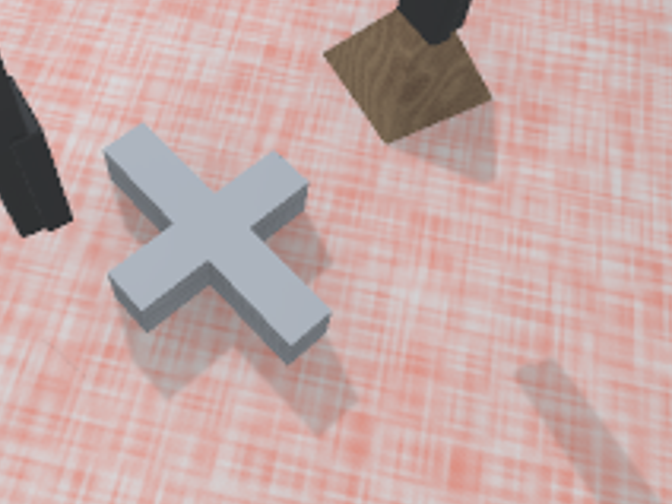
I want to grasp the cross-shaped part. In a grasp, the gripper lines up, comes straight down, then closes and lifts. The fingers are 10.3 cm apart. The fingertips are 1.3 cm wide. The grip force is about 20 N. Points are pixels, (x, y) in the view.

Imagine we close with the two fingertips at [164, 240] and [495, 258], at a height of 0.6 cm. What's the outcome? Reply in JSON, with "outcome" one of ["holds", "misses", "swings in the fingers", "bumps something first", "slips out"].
{"outcome": "bumps something first"}
